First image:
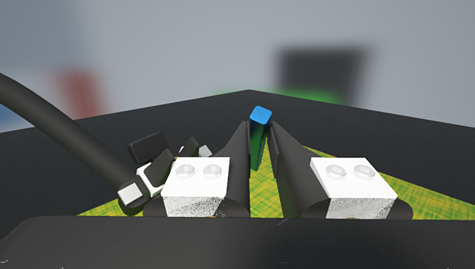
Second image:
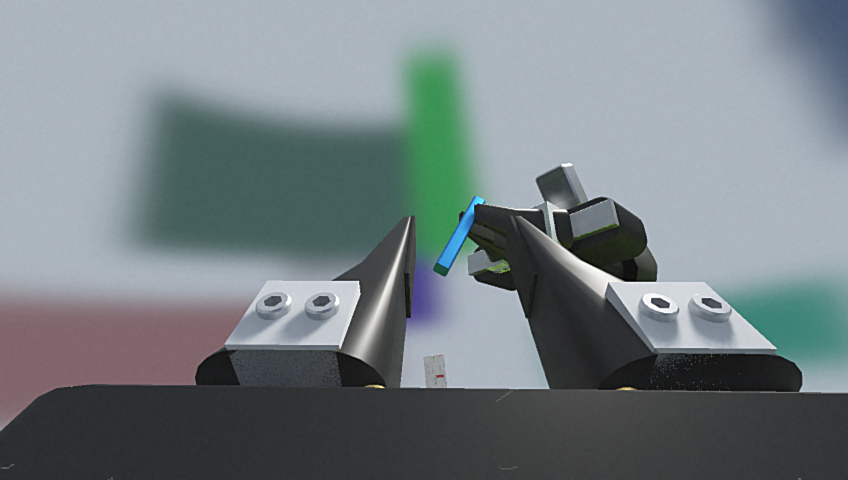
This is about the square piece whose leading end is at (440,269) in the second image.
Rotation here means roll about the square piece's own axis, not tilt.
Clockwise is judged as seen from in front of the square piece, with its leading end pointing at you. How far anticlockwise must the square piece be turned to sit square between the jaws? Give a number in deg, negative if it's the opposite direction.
-28.2

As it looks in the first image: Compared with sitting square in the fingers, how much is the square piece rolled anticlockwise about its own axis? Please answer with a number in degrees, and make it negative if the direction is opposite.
-28.2

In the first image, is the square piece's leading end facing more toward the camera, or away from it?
Away
